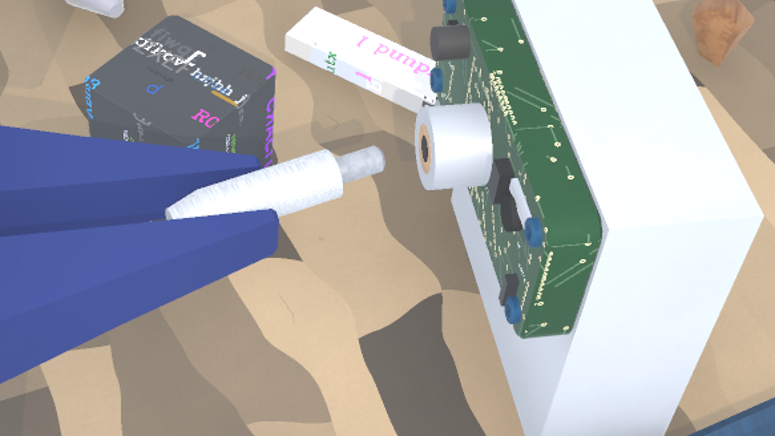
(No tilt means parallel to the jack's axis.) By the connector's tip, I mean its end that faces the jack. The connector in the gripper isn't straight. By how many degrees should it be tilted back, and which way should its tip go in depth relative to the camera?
10°, tip toward the camera
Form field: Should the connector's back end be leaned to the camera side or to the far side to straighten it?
The back end should be leaned 10° to the far side.
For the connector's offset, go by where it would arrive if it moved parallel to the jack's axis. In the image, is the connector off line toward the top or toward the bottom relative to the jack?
Toward the bottom
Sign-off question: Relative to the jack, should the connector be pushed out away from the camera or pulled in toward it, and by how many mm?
Out away from the camera, 6.7 mm
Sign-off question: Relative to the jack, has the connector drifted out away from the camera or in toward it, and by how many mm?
In toward the camera, 6.7 mm
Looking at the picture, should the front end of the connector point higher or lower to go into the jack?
lower
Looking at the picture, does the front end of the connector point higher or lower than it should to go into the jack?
higher
